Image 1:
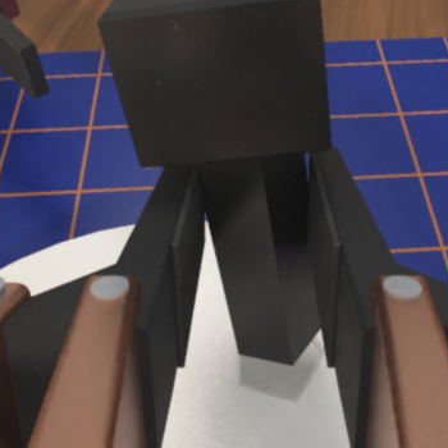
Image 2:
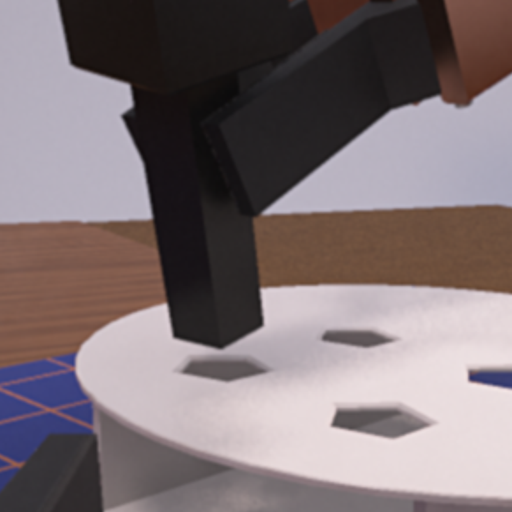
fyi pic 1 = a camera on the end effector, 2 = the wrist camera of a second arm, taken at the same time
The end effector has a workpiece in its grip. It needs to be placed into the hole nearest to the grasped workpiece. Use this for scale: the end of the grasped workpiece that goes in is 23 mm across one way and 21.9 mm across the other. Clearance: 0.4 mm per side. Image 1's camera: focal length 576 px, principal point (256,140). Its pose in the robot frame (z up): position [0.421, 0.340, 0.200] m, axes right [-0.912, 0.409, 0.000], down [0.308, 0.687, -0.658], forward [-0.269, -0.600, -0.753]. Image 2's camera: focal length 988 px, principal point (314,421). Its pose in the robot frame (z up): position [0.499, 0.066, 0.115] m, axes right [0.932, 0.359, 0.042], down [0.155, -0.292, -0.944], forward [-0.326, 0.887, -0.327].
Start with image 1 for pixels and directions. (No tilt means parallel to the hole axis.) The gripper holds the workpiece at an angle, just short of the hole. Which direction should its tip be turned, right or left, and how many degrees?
Left, 9 degrees

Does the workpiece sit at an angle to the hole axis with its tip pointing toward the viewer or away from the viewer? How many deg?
toward, 15°

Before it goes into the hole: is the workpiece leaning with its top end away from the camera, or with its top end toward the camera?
away

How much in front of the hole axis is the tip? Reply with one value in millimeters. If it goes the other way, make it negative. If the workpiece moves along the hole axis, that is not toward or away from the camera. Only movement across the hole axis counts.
-1.7

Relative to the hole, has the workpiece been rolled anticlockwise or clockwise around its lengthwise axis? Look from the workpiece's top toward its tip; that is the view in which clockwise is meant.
clockwise
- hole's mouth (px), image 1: (277,353)
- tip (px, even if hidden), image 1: (277,331)
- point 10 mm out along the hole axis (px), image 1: (278,338)
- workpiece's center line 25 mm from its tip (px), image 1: (265,262)
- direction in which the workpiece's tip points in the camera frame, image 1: [0.13, 0.83, 0.53]
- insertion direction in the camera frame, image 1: [0.00, 0.66, 0.75]
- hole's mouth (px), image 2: (222,366)
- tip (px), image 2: (218,328)
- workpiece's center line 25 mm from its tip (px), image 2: (205,237)
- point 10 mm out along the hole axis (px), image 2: (222,328)
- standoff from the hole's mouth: 10.3 mm
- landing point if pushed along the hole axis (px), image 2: (217,367)
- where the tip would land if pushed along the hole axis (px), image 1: (276,347)

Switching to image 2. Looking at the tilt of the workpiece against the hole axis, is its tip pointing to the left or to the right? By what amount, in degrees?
right, 7°

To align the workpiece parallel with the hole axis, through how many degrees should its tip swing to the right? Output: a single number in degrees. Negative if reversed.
-7
